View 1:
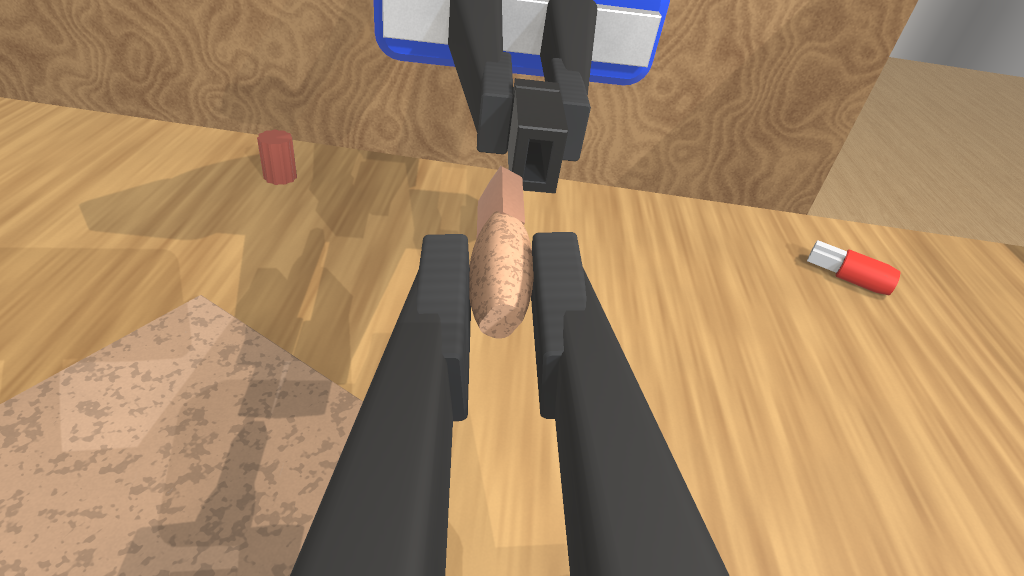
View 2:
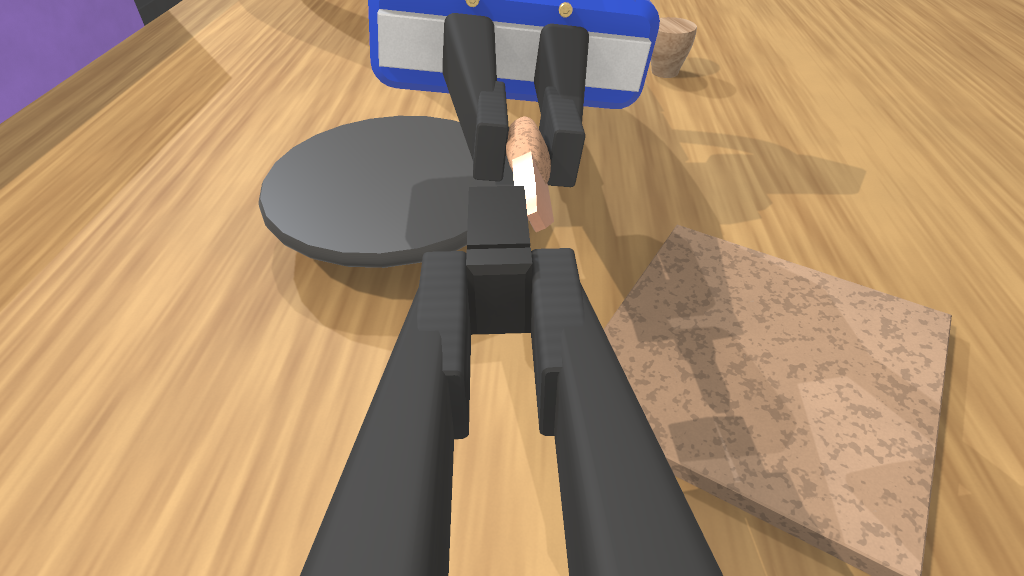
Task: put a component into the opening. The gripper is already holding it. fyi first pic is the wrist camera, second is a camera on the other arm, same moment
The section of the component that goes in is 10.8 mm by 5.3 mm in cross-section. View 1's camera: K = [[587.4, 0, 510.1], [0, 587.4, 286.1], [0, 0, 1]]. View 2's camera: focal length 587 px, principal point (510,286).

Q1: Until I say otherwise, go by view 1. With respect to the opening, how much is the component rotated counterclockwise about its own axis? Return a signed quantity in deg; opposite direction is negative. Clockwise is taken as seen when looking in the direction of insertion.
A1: -25

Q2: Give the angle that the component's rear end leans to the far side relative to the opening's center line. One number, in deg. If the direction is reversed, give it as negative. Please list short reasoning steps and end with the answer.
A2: If it were straight, the component would be seen about 31° from end-on
It's seen about 32° from end-on
Its rear end leans 32 - 31 = 1° to the far side, so its tip points to the near side
Answer: 1

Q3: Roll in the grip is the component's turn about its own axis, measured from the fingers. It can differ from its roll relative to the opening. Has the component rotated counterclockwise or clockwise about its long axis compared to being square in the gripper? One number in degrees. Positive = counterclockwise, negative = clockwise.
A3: -32

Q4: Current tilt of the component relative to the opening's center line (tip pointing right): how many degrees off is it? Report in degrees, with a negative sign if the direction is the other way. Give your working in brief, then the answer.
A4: Tip at (499,176)
30 mm back along its center line: (500,257)
If it were straight, that would be at (500,256)
The difference has a component of 0.3 px left
At about 5.05 px/mm, that's 0.3 / 5.05 = 0.1 mm
Its rear end leans asin(0.1 / 30) = 0° that way
Answer: 0

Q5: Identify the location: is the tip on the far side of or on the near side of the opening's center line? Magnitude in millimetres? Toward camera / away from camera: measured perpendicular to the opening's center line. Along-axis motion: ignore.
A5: 1.3 mm to the far side
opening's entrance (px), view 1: (537,161)
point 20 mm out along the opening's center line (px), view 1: (543,209)
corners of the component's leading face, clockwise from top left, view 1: (500,165), (509,170), (498,186), (489,181)
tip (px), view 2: (536,222)
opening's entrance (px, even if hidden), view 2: (497,219)
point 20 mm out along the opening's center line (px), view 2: (496,173)
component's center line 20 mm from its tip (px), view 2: (531,178)
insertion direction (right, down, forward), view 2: [0.04, 0.65, -0.76]
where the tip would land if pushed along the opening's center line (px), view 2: (537,229)
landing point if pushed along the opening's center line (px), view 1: (499,169)

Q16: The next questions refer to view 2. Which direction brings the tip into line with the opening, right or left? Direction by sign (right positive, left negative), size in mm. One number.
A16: -8.6

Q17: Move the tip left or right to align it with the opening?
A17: left
